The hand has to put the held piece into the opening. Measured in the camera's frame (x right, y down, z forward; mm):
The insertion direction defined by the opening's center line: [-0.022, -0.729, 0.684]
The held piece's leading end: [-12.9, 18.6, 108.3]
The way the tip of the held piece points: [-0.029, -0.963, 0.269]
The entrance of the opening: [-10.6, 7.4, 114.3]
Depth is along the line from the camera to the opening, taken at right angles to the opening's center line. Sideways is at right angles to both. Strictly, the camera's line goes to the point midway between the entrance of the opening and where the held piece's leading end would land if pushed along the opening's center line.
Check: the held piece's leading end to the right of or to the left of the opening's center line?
left
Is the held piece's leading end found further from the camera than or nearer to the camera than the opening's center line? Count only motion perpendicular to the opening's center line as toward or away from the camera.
further
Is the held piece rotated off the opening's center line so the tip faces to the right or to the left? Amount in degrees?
3.5 degrees left
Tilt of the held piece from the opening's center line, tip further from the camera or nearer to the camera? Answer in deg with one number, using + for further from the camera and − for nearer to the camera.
-27.4
